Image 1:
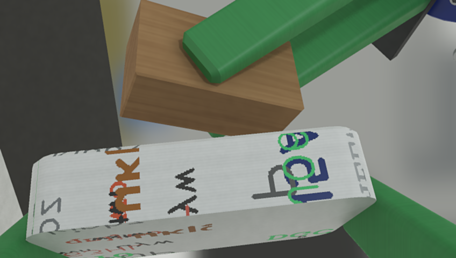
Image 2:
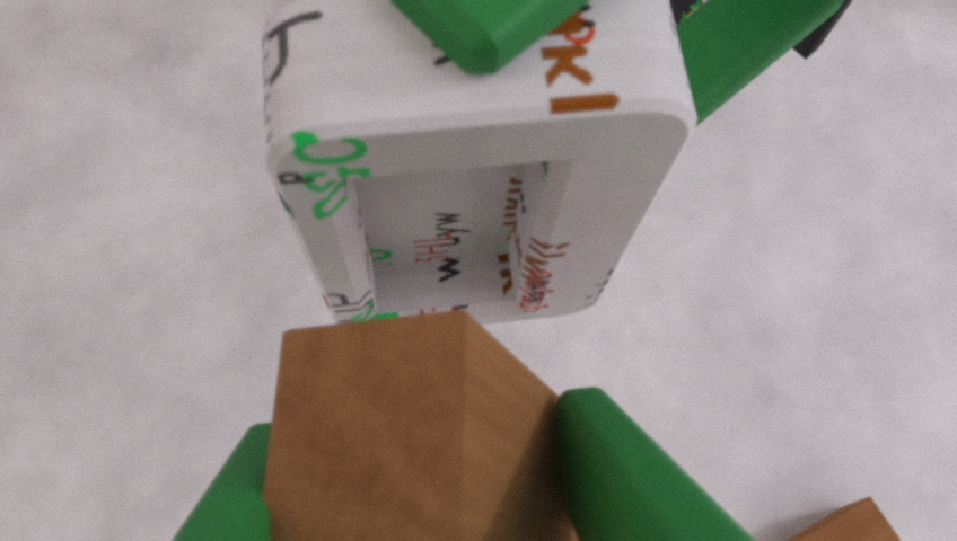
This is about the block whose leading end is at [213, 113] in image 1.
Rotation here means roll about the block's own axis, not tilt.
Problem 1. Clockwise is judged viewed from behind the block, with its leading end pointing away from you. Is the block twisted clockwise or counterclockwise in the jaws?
Counterclockwise
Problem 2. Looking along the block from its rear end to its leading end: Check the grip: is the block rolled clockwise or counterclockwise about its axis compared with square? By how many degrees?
23° counterclockwise
